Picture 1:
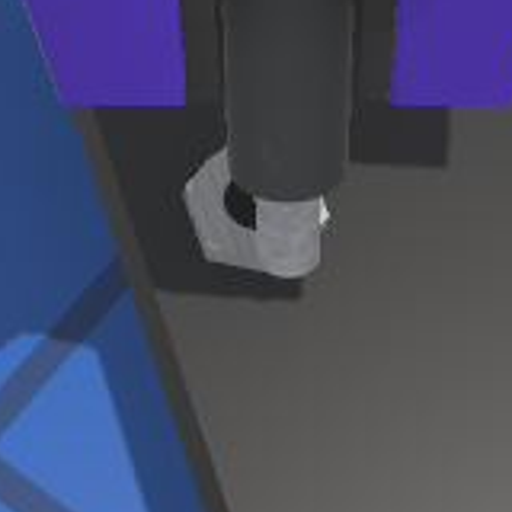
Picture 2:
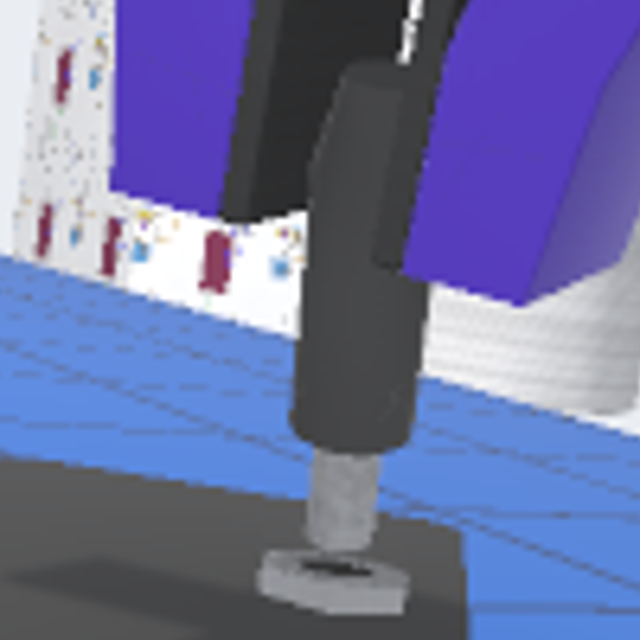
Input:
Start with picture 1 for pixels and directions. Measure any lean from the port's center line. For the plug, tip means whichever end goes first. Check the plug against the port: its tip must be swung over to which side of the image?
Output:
Left
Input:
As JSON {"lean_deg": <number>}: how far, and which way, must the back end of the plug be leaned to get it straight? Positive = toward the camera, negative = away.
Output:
{"lean_deg": 20}
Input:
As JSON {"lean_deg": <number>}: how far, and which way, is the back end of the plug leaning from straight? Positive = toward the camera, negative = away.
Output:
{"lean_deg": -20}
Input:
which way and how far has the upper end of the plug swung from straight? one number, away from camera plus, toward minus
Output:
+20°
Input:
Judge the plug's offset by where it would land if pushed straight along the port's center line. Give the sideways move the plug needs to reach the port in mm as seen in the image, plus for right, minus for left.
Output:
-3.8 mm
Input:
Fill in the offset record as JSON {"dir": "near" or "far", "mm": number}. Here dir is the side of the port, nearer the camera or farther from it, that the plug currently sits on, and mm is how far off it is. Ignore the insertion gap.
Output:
{"dir": "near", "mm": 5.9}
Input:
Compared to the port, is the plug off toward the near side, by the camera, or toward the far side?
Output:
Toward the near side, 5.9 mm.
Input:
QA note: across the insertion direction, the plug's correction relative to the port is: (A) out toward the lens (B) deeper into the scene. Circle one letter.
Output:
B
